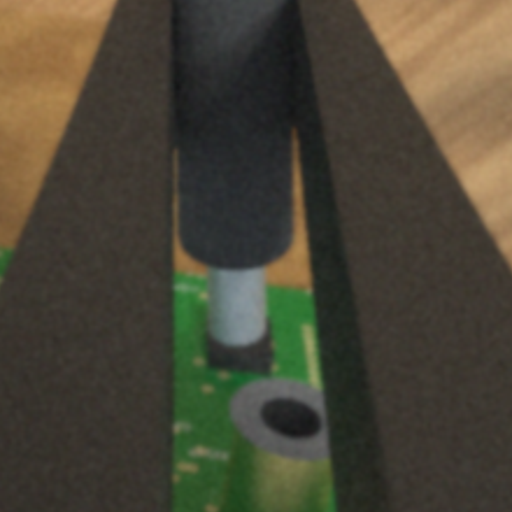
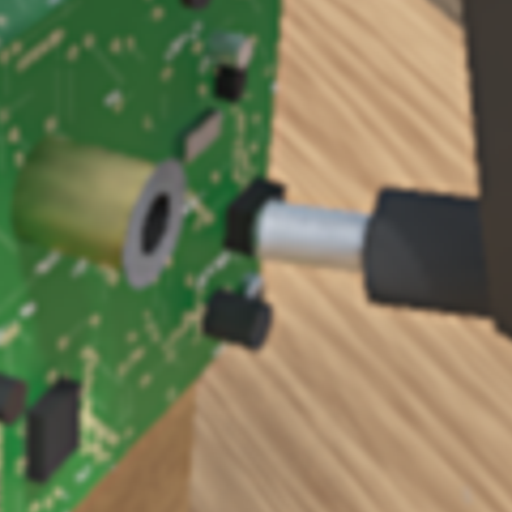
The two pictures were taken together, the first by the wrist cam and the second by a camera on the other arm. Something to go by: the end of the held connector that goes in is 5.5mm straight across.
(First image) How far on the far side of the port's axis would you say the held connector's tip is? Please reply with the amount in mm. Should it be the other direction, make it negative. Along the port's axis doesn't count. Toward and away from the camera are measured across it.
0

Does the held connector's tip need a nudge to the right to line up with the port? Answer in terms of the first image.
Yes

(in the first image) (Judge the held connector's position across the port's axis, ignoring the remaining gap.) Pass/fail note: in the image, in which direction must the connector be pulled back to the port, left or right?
Right

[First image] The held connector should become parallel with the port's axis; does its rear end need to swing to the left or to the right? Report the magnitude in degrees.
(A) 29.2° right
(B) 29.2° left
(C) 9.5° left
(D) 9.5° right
D

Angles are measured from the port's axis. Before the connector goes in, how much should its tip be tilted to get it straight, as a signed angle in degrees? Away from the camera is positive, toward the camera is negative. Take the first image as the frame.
-6.2°

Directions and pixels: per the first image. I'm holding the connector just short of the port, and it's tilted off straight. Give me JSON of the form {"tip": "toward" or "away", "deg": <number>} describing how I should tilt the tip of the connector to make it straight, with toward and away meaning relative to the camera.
{"tip": "toward", "deg": 6.2}
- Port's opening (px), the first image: (291, 418)
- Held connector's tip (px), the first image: (237, 332)
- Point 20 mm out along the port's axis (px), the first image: (329, 233)
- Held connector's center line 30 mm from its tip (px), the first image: (233, 54)
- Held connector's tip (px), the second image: (258, 230)
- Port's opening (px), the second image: (155, 223)
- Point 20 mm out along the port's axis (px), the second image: (358, 285)
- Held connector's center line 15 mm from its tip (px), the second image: (420, 250)
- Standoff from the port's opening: 7 mm
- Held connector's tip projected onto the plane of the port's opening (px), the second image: (187, 208)
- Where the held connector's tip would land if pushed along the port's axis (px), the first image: (224, 399)
